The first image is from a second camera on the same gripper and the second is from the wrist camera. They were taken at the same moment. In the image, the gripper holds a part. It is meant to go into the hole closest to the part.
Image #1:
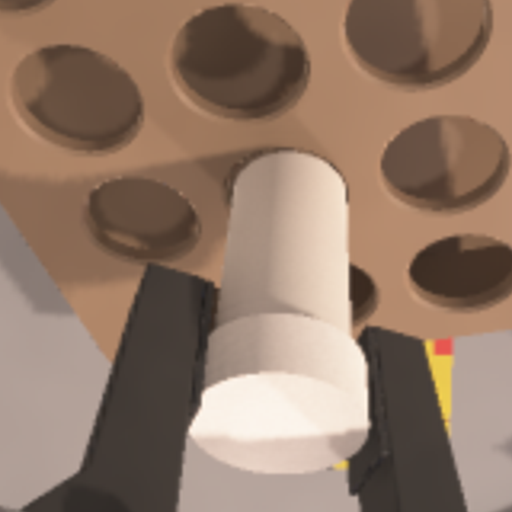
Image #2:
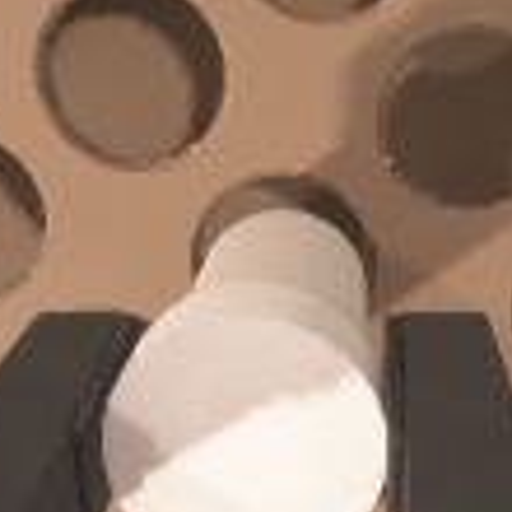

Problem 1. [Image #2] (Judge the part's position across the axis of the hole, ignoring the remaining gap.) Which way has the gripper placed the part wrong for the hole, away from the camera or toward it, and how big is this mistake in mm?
Away from the camera, 2.8 mm.
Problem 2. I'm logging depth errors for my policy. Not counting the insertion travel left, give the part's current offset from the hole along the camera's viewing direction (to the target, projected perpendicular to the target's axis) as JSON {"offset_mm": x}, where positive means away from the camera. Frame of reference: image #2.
{"offset_mm": 2.8}
